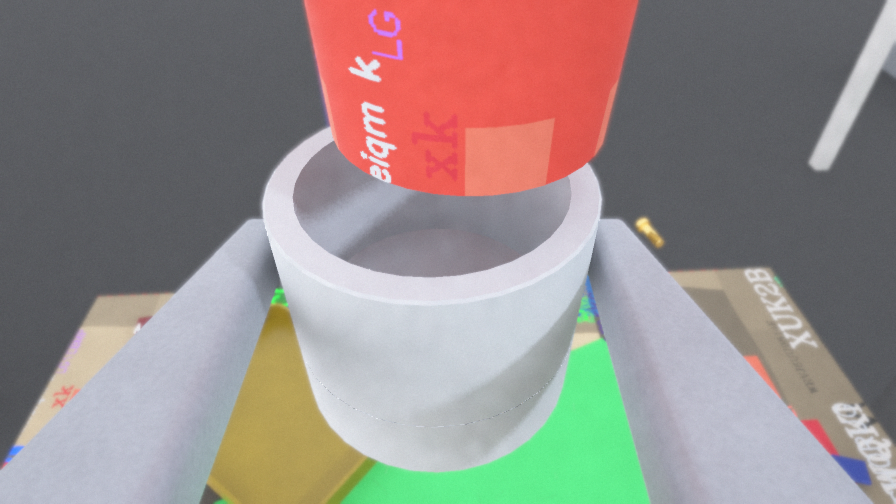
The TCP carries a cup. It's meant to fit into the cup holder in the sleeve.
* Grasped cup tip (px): [467, 116]
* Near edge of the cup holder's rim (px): [429, 277]
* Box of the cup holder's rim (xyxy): [293, 115, 571, 276]
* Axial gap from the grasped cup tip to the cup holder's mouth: 10 mm
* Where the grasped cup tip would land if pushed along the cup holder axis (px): [466, 172]

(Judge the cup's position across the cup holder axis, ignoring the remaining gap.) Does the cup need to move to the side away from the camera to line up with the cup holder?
No

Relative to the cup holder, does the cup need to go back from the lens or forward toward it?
Forward toward the lens, 3 mm.
